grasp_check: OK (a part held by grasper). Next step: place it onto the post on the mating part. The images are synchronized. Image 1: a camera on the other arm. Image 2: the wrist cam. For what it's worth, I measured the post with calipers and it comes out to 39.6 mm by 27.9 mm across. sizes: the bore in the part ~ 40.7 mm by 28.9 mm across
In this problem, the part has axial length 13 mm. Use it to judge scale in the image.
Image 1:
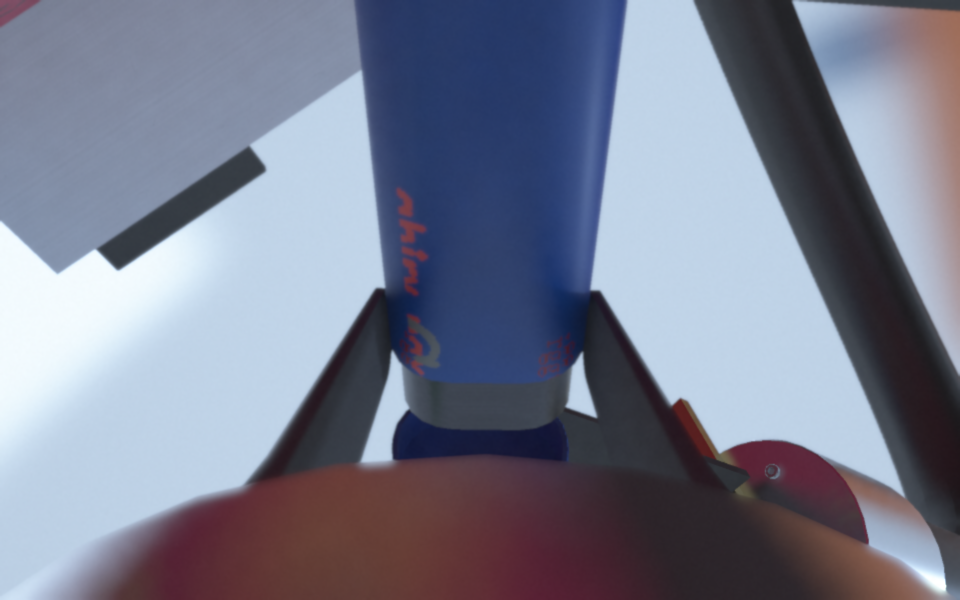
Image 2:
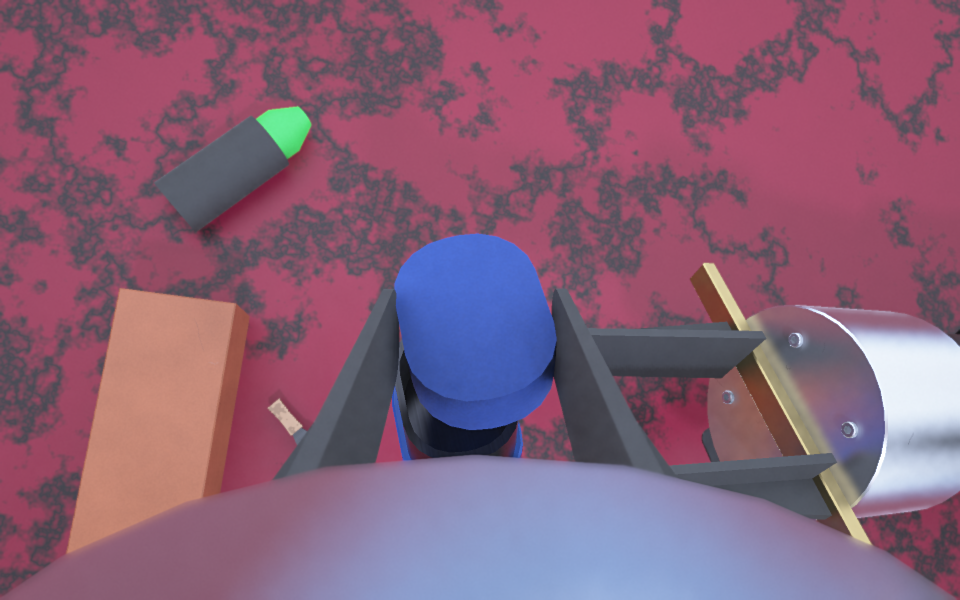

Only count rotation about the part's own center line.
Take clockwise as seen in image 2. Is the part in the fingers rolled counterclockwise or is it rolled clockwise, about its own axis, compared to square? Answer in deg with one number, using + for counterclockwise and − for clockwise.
12.4
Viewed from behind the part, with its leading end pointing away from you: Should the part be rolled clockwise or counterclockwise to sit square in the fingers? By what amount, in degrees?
Clockwise, 12.4 degrees
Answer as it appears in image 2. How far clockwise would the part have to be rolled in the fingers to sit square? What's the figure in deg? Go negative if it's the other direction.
12.4
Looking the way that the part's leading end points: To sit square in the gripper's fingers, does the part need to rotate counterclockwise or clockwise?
Clockwise
